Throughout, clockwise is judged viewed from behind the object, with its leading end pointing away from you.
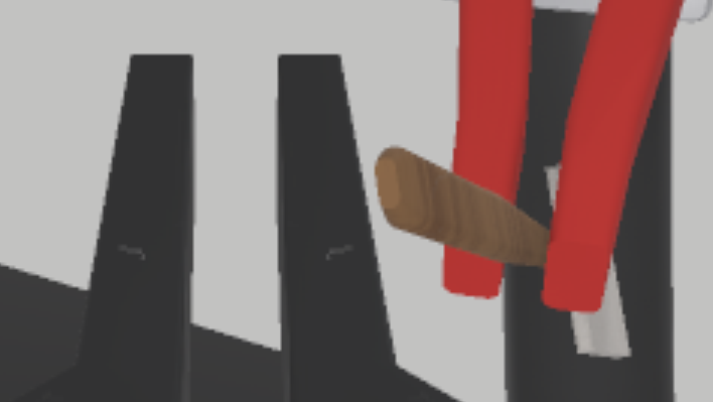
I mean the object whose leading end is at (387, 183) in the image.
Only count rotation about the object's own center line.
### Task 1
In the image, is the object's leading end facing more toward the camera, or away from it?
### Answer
Toward
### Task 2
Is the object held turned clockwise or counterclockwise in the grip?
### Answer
Clockwise
